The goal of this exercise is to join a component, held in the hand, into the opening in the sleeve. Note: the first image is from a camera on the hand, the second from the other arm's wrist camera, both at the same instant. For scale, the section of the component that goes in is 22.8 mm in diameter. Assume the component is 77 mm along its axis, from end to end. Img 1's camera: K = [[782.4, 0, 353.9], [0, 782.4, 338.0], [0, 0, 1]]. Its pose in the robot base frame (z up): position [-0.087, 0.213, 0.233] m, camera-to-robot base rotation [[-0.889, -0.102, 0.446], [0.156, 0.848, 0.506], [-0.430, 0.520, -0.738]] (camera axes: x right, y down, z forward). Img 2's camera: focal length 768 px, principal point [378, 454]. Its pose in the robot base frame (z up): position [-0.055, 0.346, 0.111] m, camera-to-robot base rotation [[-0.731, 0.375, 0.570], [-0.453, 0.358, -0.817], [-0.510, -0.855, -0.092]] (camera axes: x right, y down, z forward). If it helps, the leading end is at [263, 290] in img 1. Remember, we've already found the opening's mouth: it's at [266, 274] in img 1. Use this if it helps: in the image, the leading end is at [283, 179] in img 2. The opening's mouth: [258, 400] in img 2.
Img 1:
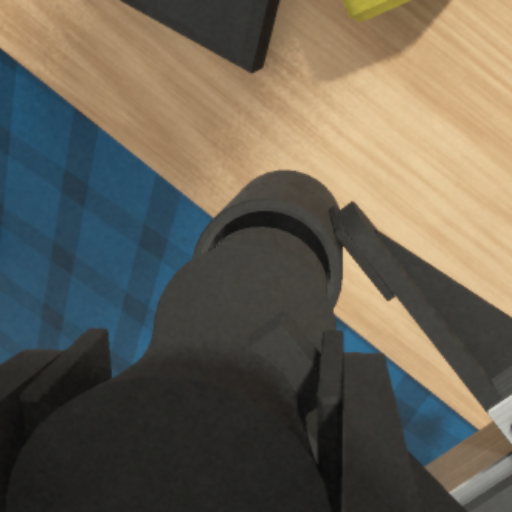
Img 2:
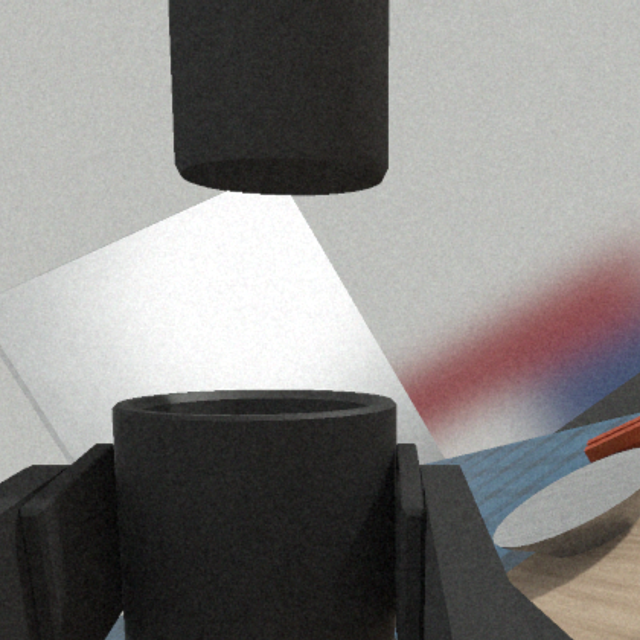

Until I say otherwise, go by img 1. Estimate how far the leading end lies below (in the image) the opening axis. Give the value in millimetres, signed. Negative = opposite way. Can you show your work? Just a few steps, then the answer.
Leading end at [263, 290], opening at [266, 274]
Gap along the axis ≈ 23.9 mm
Pushed straight in, it lands at [275, 260]
Its miss has a component of 14.0 px up in the image
Scale that way ≈ 4.79 px/mm
Offset = 14.0 / 4.79 = 2.9 mm
Final answer: -2.9

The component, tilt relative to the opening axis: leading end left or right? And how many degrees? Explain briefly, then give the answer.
Leading end at [263, 290]
50 mm back along its center line: [220, 399]
If it were straight, that would be at [219, 400]
The difference has a component of 0.9 px right
At about 8.79 px/mm, that's 0.9 / 8.79 = 0.1 mm
Its back end leans asin(0.1 / 50) = 0° that way
Final answer: 0 degrees

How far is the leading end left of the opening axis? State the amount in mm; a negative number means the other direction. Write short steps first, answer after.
Leading end at [263, 290], opening at [266, 274]
Gap along the axis ≈ 23.9 mm
Pushed straight in, it lands at [275, 260]
Its miss has a component of 8.6 px right
Scale that way ≈ 4.9 px/mm
Offset = 8.6 / 4.9 = 1.8 mm
Final answer: -1.8
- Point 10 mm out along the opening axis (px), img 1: [262, 286]
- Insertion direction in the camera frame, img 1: [-0.01, -0.31, 0.95]
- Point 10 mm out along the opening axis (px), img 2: [255, 309]
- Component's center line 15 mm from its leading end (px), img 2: [280, 30]
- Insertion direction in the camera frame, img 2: [0.00, 0.99, 0.17]
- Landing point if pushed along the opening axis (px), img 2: [287, 399]

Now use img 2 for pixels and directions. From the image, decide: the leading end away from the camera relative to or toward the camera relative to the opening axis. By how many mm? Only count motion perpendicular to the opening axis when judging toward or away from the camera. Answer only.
Away, 0.8 mm

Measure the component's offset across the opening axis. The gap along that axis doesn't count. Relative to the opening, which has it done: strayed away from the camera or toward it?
away
